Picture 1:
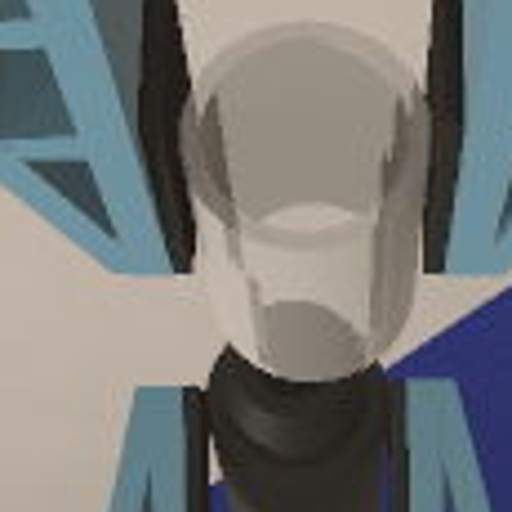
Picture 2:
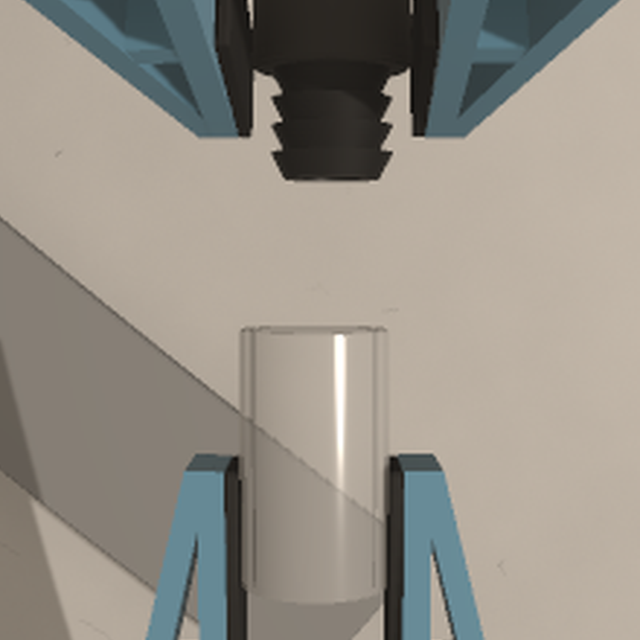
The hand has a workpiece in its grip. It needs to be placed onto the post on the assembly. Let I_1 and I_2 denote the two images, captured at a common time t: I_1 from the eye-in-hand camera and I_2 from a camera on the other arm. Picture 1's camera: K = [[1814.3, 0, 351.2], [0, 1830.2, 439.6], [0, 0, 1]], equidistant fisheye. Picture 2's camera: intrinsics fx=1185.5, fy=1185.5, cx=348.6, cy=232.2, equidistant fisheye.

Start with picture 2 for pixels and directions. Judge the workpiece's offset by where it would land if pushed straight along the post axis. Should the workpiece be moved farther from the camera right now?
No

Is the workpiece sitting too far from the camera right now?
Yes

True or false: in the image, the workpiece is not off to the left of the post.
False

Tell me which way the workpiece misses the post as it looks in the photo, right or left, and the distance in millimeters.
Left, 2.3 millimeters

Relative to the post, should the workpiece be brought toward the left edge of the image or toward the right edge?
It should be brought toward the right edge.
